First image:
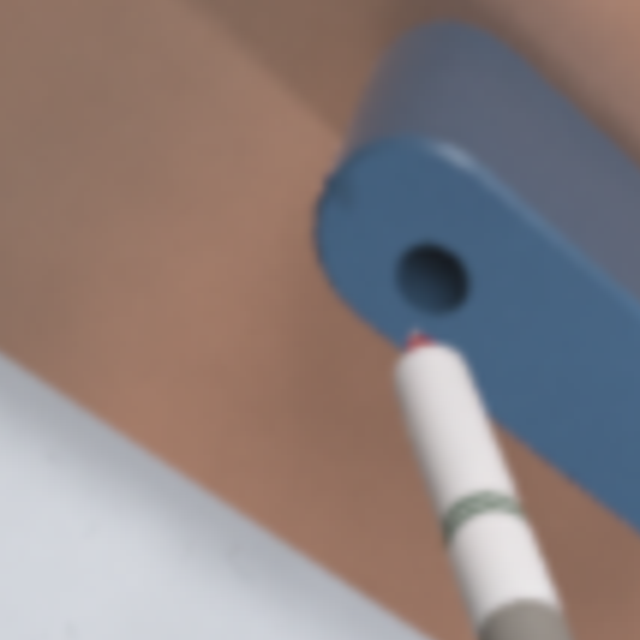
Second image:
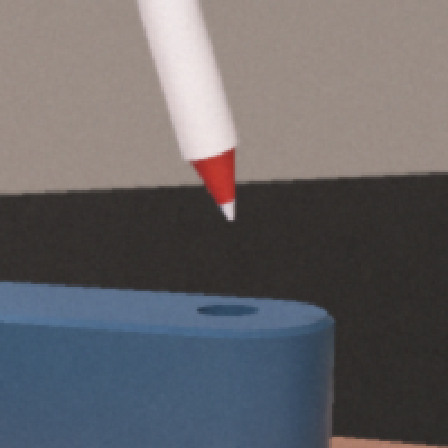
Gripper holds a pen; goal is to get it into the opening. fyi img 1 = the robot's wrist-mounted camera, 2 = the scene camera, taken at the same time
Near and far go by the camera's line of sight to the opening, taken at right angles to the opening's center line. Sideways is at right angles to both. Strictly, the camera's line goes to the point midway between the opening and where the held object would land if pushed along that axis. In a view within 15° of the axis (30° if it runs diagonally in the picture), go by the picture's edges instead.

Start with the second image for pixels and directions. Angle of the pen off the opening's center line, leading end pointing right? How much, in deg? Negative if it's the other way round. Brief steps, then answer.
Leading end at (231,218)
20 mm back along its center line: (190,77)
If it were straight, that would be at (234,67)
The difference has a component of 43.8 px left
At about 7.79 px/mm, that's 43.8 / 7.79 = 5.6 mm
Its rear end leans asin(5.6 / 20) = 16° that way, so its leading end points right
Final answer: +16
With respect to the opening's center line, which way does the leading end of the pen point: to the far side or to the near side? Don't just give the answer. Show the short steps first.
If it were straight, the pen would be seen about 81° from end-on
It's seen about 75° from end-on
Its rear end leans 81 - 75 = 6° to the near side, so its leading end points to the far side
Final answer: Far side
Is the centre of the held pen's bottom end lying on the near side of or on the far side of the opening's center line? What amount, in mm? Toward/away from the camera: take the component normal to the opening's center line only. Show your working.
The second image: leading end at (231,218), opening at (227,310)
The first image: leading end at (414,335), opening at (432,279)
Let g be the gap along the axis, d the offset away from the second image's camera, and s the offset to the right in the second image
s ≈ 0.2 mm
In the second image it looks 12.2 mm out along the axis: 0.98 g + 0.19 d = 12.2
In the first image it looks 5.8 mm out along the axis: 0.46 g + 0.89 d = 5.8
Solving: g = 12.4 mm, d = 0.1 mm
Final answer: 0.1 mm to the far side
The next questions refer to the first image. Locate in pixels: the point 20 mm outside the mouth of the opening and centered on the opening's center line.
(406,372)
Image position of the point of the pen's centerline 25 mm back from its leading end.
(459,459)
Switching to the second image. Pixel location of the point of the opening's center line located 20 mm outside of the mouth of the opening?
(230,162)
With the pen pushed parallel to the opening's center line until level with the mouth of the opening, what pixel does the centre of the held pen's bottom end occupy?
(229,309)
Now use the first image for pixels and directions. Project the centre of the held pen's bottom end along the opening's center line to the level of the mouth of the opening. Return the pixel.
(430,279)
